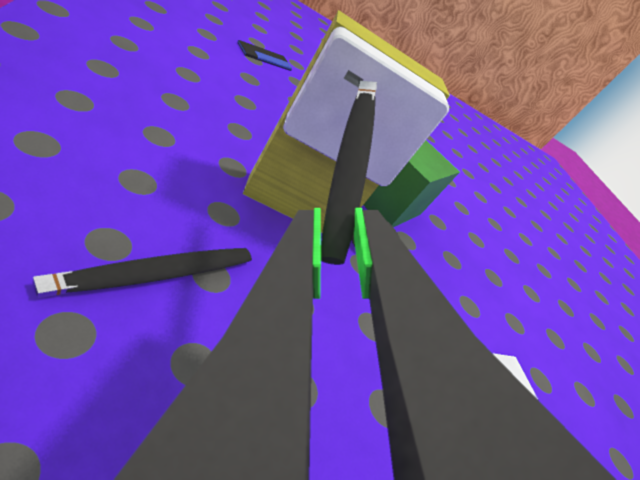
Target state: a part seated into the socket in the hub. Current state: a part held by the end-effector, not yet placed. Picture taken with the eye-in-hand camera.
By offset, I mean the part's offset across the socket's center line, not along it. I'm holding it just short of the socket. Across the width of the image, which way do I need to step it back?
To the left.
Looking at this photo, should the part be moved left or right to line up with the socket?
It should be moved left.
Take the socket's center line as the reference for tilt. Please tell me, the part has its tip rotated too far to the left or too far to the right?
Too far to the right.
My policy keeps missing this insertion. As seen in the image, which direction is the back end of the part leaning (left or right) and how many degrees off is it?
Left, 9 degrees
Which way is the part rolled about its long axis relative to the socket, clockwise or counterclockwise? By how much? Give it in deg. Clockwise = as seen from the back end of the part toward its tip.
counterclockwise, 30°
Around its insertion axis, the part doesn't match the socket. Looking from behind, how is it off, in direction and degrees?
Counter-clockwise by 30°
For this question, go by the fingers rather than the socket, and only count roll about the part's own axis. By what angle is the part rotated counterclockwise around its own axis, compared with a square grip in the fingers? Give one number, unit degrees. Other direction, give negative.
2
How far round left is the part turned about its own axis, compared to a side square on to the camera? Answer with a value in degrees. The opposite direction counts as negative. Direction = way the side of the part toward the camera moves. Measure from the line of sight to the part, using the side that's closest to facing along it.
7
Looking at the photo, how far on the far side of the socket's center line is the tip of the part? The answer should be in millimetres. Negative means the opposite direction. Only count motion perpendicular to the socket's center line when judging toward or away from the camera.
0
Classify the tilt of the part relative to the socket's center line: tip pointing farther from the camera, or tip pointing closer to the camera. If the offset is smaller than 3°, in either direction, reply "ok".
closer
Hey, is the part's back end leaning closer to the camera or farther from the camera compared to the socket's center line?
farther
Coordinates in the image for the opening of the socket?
[353, 78]
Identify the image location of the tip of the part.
[368, 84]
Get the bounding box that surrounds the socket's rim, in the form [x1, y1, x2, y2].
[343, 69, 363, 87]
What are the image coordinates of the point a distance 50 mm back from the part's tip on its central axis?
[348, 182]
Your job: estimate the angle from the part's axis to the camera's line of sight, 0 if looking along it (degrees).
35°
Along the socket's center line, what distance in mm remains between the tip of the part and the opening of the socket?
6 mm
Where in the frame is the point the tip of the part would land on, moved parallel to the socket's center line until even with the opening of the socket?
[368, 79]
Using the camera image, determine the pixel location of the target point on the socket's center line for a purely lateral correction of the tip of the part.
[353, 84]
